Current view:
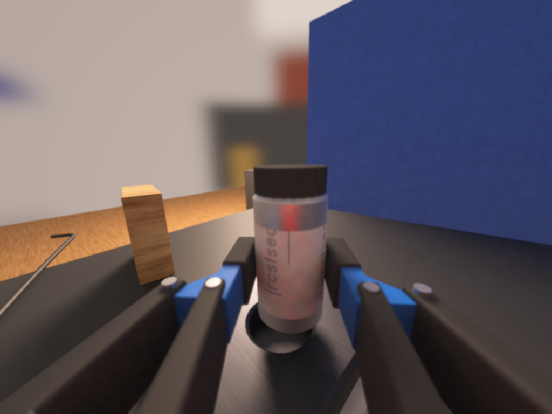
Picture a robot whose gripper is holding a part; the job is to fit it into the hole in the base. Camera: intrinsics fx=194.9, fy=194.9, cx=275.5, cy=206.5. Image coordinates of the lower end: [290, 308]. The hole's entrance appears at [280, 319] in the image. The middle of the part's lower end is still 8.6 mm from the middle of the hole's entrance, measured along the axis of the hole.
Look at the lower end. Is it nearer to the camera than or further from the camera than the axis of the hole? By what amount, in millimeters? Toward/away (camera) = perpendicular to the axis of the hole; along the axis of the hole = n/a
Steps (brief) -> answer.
Lower end at [290, 308], hole at [280, 319]
Gap along the axis ≈ 8.6 mm
Pushed straight in, it lands at [290, 321]
Its miss has a component of 1.7 px nearer to the camera
Scale that way ≈ 1.41 px/mm
Offset = 1.7 / 1.41 = 1.2 mm
Answer: Nearer, 1.2 mm
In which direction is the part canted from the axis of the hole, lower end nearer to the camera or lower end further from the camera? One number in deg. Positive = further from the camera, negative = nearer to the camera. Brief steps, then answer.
Lower end at [290, 308]
50 mm back along its center line: [289, 224]
If it were straight, that would be at [289, 224]
The difference has a component of 0.0 px nearer to the camera
At about 0.67 px/mm, that's 0.0 / 0.67 = 0.0 mm
Its upper end leans asin(0.0 / 50) = 0° that way
Answer: 0
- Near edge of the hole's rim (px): [279, 349]
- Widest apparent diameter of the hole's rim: 64 px
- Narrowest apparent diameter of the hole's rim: 52 px
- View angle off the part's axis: 48°
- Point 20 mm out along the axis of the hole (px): [280, 289]
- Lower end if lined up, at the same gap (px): [280, 306]
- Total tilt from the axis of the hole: 0°
